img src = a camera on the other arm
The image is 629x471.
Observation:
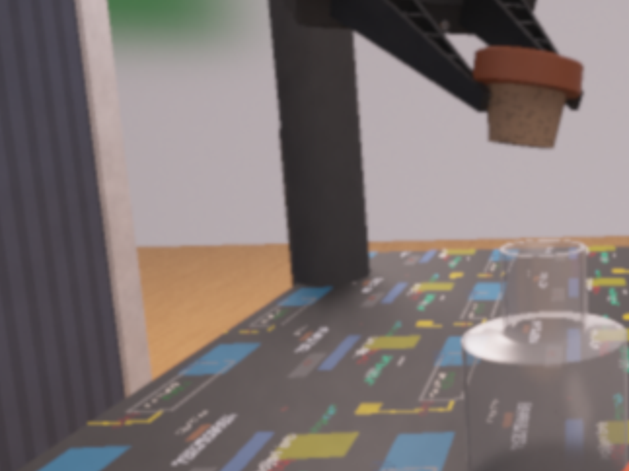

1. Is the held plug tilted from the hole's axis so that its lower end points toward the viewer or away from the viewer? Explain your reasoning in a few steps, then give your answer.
If it were straight, the held plug would be seen about 87° from end-on
It's seen about 92° from end-on
Its upper end leans 92 - 87 = 5° away from the viewer, so its lower end points toward the viewer
So: Toward

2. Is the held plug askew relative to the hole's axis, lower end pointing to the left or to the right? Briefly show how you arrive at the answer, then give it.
Lower end at (521, 145)
30 mm back along its center line: (528, 73)
If it were straight, that would be at (518, 72)
The difference has a component of 9.7 px to the right
At about 2.44 px/mm, that's 9.7 / 2.44 = 4.0 mm
Its upper end leans asin(4.0 / 30) = 8° that way, so its lower end points to the left
So: Left

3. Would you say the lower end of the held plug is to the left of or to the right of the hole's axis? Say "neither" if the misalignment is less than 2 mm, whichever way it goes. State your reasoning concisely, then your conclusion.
Lower end at (521, 145), hole at (542, 247)
Gap along the axis ≈ 43.9 mm
Pushed straight in, it lands at (524, 248)
Its miss has a component of 18.2 px to the left
Scale that way ≈ 2.35 px/mm
Offset = 18.2 / 2.35 = 7.7 mm
So: Left
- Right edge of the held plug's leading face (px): (553, 149)
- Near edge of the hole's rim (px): (543, 255)
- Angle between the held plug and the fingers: 61°
